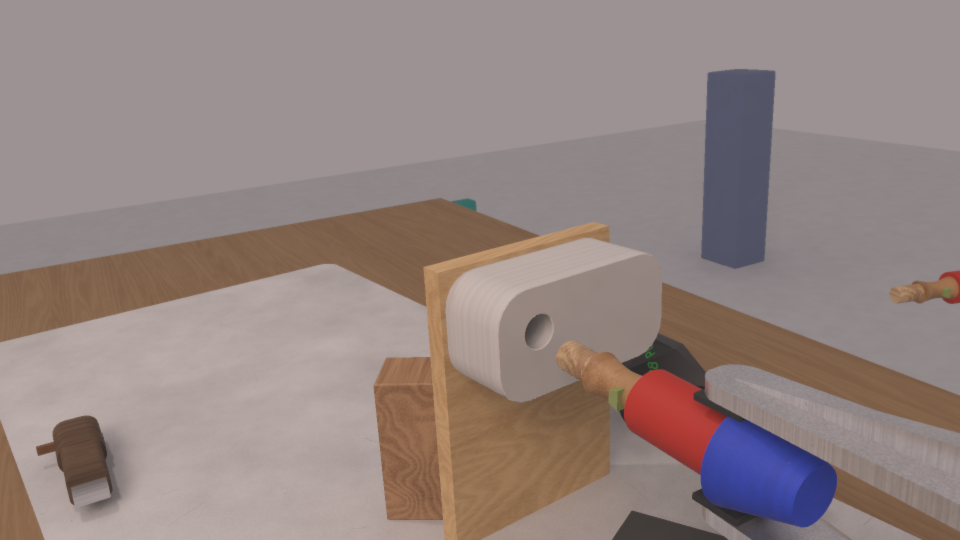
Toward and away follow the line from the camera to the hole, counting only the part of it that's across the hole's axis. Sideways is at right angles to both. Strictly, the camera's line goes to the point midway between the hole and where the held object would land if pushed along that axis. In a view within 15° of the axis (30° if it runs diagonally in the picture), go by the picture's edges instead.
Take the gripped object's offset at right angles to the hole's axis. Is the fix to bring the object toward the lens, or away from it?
Toward the lens, 6.9 mm.
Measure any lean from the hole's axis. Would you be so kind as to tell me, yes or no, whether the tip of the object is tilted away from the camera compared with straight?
Yes
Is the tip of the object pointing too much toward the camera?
No
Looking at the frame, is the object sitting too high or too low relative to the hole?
Too low
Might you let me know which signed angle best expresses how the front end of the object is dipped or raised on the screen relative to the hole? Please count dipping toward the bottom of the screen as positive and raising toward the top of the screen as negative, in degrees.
-4°
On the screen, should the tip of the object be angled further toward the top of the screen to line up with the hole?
No
